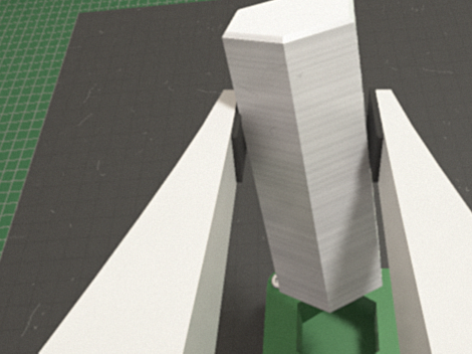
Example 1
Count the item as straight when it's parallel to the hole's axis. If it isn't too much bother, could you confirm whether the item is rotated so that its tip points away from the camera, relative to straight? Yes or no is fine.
No
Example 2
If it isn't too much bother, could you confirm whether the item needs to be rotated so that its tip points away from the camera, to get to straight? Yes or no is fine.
Yes
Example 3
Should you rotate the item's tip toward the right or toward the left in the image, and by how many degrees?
Toward the left, 2.8°
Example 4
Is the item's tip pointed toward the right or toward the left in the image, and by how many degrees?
Toward the right, 2.8°
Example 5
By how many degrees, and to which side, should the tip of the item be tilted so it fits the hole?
2.8° to the left
